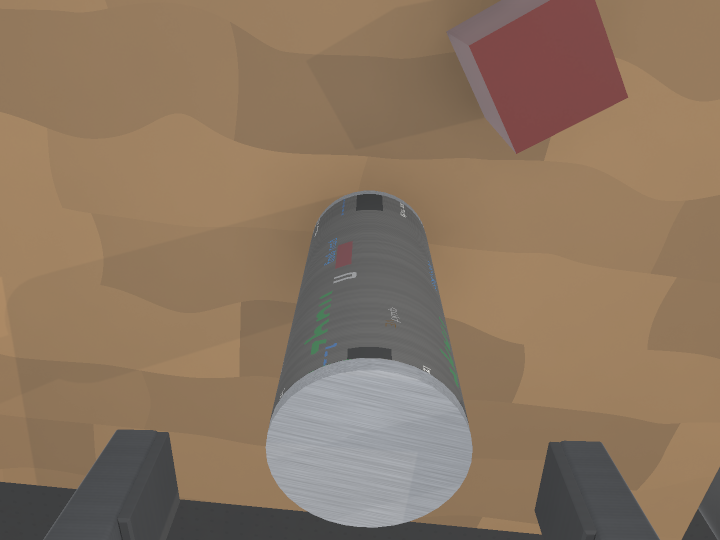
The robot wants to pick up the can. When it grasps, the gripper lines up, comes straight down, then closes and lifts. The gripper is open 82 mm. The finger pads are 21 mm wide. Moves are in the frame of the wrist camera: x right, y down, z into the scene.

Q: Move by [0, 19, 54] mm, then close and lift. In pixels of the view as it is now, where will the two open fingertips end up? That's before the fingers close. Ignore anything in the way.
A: [231, 470] and [489, 476]

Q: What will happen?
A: It slips out as the fingers close.

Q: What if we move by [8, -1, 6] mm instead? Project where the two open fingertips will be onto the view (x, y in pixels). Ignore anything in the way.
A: [215, 456] and [565, 465]

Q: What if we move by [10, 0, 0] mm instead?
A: [221, 466] and [586, 476]

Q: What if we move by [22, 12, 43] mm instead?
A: [295, 459] and [569, 466]

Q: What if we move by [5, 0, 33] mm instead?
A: [229, 426] and [520, 434]

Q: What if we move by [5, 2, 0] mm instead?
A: [199, 474] and [565, 483]

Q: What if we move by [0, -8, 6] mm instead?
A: [182, 426] and [533, 435]
